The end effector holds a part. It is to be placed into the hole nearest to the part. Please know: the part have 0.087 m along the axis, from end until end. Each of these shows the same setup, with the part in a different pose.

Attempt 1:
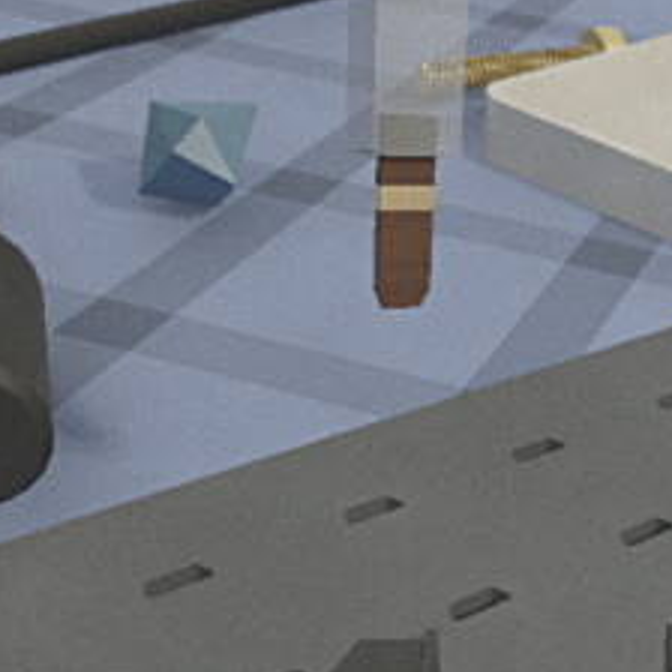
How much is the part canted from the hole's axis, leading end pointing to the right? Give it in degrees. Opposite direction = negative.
-1

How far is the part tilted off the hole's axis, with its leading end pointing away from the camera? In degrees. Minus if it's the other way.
-16
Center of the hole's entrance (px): (371, 509)
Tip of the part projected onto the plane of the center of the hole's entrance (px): (396, 482)

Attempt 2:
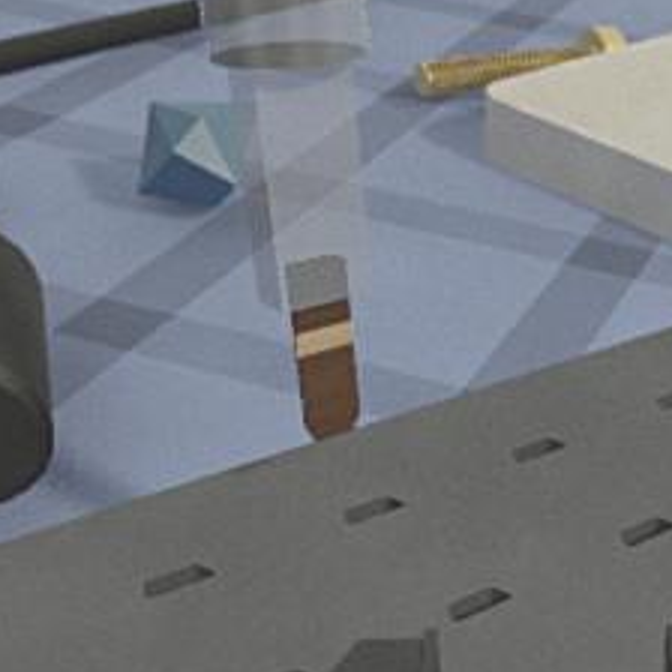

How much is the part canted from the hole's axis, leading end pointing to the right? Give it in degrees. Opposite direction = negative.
5

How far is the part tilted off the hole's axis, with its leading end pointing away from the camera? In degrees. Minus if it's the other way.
-8
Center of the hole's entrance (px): (371, 509)
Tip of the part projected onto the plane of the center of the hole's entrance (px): (333, 502)
